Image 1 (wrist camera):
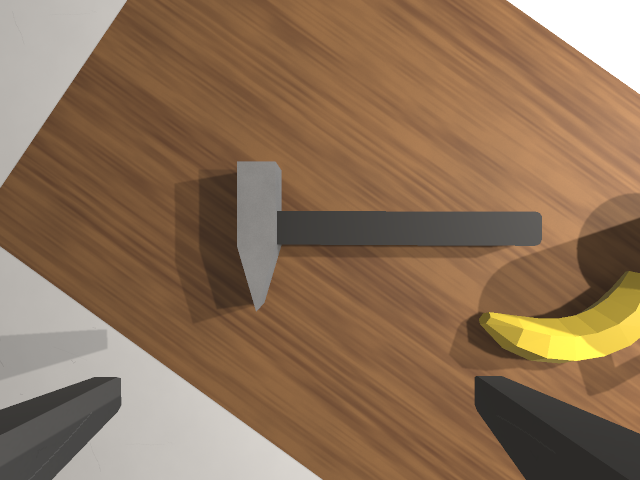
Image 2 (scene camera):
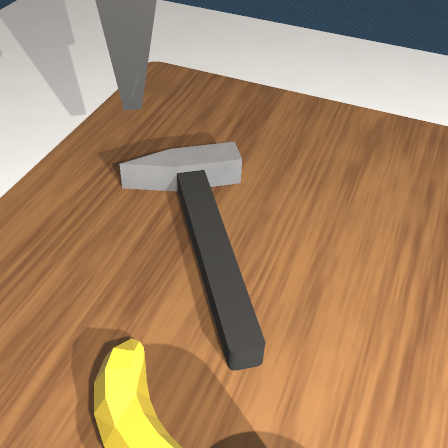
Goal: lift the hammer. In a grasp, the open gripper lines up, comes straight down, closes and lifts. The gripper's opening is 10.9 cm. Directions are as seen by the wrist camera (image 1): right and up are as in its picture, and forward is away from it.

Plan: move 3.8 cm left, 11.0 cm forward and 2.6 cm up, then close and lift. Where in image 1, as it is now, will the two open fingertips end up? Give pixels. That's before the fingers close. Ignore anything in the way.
(176, 270) and (332, 268)

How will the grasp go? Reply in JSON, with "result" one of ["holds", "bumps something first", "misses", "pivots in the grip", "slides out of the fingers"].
{"result": "misses"}
